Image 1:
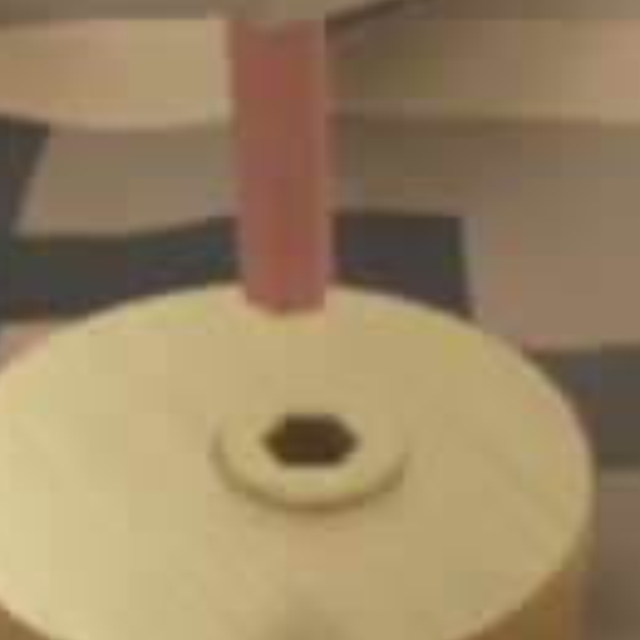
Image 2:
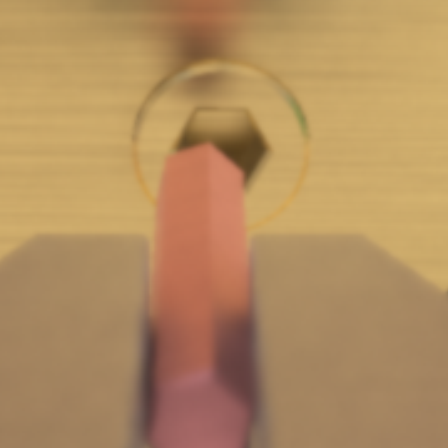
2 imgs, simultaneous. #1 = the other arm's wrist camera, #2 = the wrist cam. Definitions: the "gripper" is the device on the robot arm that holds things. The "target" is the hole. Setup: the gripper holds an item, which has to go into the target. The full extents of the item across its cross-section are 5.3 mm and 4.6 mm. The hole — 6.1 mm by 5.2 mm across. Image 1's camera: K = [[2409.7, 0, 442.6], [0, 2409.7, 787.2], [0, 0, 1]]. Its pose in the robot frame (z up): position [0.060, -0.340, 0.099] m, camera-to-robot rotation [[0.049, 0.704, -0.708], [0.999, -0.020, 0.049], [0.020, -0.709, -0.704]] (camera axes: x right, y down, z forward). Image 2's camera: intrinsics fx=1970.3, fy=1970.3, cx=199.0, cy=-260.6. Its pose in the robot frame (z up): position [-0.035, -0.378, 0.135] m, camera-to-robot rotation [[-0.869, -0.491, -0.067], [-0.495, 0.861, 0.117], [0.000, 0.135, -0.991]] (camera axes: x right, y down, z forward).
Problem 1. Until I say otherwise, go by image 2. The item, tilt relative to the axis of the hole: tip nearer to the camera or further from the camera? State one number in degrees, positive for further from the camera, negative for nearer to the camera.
0.6

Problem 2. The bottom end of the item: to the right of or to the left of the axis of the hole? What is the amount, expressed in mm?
1.4 mm left

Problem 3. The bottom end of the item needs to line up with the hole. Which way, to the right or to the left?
right

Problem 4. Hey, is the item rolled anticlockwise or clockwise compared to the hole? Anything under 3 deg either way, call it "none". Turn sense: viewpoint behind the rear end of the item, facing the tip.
anticlockwise

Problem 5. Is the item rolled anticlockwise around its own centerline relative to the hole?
yes

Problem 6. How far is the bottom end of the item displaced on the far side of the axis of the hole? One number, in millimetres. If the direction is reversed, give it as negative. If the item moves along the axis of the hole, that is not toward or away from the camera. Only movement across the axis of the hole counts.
-2.1

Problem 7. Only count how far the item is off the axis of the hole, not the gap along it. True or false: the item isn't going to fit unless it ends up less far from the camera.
False
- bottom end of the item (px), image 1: [287, 296]
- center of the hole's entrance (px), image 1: [311, 437]
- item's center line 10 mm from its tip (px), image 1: [280, 137]
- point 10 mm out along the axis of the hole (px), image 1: [307, 295]
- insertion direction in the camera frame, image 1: [-0.02, 0.71, 0.70]
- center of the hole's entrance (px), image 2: [221, 151]
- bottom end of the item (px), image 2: [199, 183]
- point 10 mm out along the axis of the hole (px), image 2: [222, 208]
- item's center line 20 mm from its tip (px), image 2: [199, 324]
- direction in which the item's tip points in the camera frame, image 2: [0.00, -0.12, 0.99]
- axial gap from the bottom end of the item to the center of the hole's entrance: 11.4 mm
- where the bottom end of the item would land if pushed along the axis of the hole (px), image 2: [199, 120]
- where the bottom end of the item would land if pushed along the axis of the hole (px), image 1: [292, 460]
